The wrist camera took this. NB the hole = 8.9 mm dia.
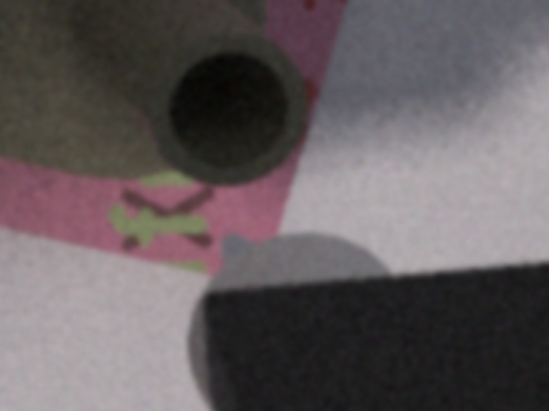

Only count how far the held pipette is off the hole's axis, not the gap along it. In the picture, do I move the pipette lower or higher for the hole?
Move it higher in the picture.

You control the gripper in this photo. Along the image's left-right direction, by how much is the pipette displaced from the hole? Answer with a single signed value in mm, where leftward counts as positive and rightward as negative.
+1.7 mm
